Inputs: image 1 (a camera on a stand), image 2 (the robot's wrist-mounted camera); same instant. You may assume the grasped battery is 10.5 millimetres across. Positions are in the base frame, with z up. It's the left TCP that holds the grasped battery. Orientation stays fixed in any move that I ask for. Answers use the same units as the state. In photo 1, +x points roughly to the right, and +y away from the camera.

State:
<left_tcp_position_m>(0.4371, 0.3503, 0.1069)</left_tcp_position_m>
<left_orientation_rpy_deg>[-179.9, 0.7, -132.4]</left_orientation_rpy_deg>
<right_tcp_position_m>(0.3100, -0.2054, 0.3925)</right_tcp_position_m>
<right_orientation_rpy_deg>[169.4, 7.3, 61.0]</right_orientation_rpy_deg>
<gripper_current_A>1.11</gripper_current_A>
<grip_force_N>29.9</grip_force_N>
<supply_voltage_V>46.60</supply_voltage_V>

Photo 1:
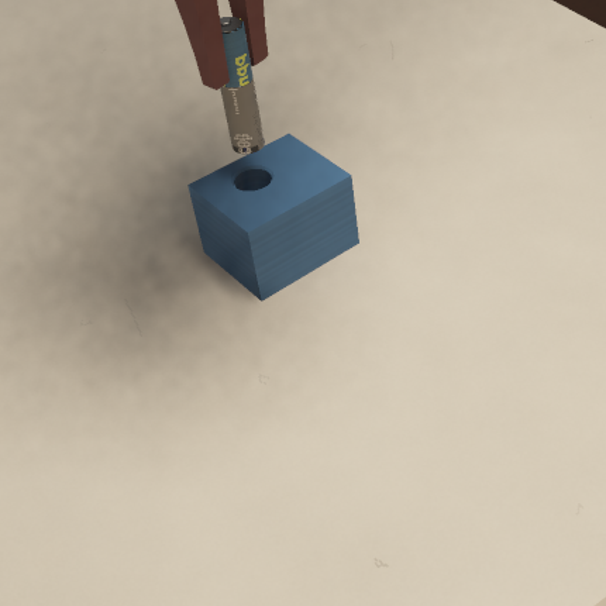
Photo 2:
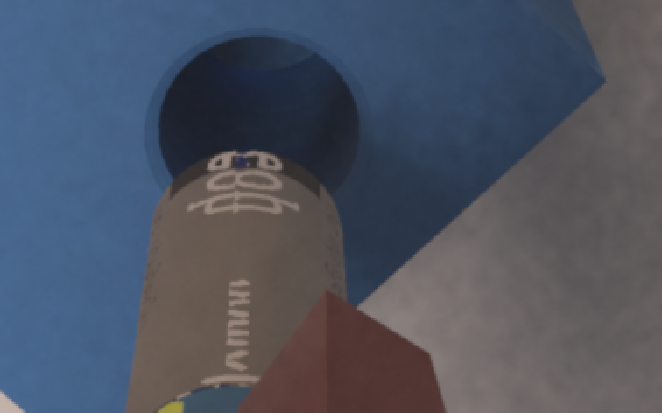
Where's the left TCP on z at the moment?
0.1069
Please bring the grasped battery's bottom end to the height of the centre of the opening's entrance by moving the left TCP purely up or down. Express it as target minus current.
(0.0000, 0.0000, -0.0127)
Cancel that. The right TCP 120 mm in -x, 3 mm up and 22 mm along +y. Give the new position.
(0.1900, -0.1834, 0.3955)
